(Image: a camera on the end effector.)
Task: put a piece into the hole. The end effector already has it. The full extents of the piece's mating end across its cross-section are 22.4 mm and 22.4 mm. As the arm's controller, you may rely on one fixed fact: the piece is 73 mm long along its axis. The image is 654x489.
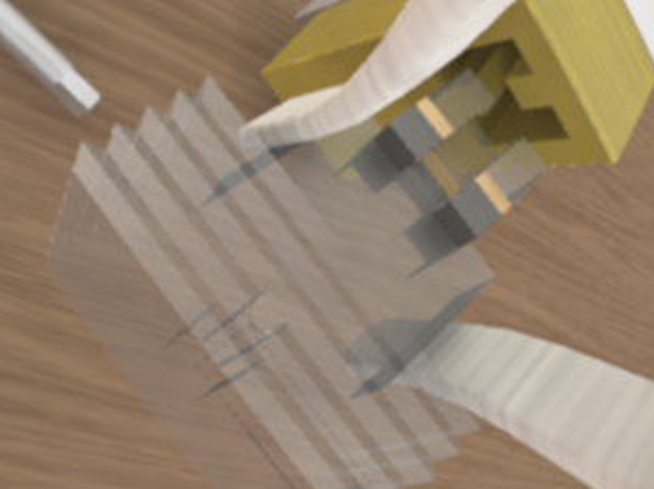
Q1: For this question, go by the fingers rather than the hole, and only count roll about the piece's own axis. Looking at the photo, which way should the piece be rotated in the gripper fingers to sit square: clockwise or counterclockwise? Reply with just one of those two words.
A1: clockwise

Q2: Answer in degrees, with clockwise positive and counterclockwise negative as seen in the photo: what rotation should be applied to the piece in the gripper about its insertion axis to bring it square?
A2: +23°

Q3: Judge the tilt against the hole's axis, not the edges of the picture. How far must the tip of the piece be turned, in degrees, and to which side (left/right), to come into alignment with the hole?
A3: 10 degrees, left

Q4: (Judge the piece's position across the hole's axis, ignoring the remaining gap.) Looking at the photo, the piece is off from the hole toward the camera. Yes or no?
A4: No

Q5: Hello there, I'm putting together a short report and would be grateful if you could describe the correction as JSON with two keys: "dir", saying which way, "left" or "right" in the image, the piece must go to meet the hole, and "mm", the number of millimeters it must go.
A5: {"dir": "left", "mm": 1.8}

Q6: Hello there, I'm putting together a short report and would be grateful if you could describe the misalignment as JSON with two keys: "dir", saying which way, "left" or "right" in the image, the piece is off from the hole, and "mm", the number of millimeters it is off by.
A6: {"dir": "right", "mm": 1.8}

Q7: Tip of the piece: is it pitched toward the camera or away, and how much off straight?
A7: Away, 13°

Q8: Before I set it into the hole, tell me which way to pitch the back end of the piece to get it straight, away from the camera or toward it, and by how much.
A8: Away from the camera by 13°

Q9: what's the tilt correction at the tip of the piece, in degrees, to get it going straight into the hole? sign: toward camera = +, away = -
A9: +13°

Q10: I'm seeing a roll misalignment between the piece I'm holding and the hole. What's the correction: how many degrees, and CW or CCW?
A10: 22° CW

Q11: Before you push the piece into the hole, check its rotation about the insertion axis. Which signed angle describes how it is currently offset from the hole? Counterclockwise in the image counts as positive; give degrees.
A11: +22°
